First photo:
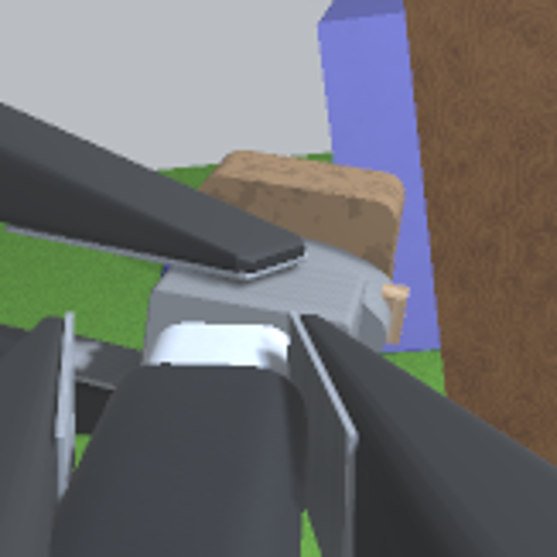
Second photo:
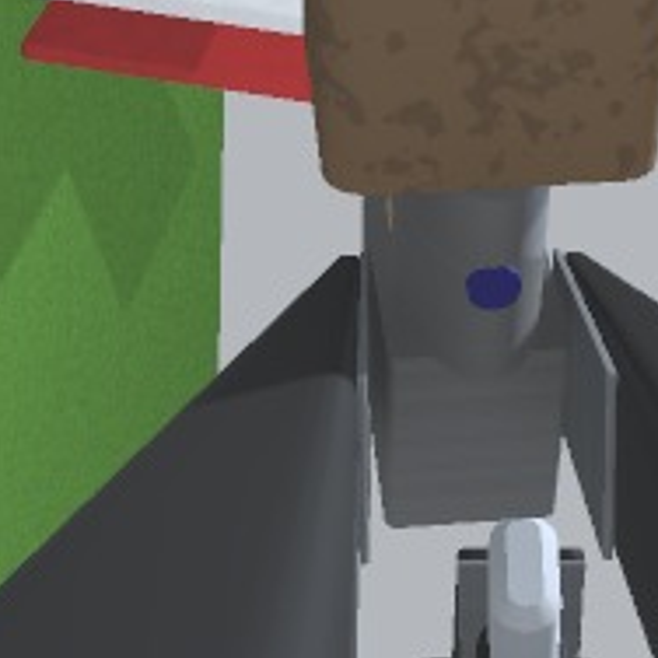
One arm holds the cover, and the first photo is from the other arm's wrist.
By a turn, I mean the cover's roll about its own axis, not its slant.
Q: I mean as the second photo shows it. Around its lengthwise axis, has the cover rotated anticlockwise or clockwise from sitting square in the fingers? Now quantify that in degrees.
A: 6° anticlockwise
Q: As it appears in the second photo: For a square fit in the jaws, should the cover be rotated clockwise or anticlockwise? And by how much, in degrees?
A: 6° clockwise
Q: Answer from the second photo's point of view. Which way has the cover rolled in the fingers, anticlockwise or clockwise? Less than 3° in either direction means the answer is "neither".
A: anticlockwise
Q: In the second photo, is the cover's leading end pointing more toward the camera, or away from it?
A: away
